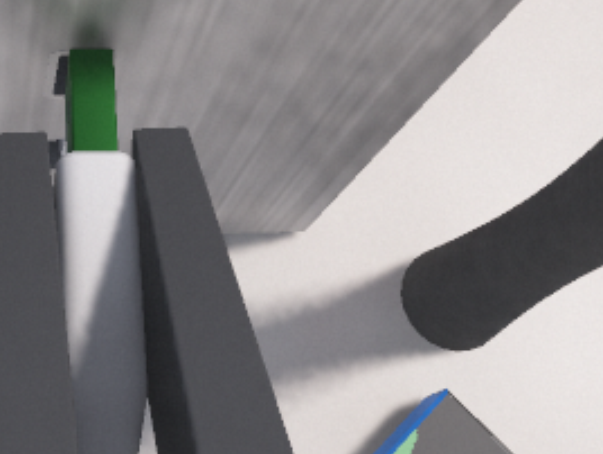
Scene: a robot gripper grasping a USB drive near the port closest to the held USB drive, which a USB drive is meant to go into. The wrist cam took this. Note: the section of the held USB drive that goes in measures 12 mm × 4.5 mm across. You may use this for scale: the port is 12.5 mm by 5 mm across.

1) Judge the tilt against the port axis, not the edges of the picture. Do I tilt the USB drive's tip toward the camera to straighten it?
Yes.

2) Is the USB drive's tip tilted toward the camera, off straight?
No.

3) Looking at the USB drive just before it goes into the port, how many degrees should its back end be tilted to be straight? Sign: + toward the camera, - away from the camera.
-5.6°

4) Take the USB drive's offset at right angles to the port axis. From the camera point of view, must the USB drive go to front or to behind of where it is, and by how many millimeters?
To behind, 2.6 mm

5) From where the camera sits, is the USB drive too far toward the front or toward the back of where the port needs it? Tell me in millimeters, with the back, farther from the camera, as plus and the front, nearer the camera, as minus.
-2.6 mm

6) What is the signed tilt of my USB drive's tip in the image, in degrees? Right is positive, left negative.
1.6°

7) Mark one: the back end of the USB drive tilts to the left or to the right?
left

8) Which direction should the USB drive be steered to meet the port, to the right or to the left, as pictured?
It should be steered to the left.
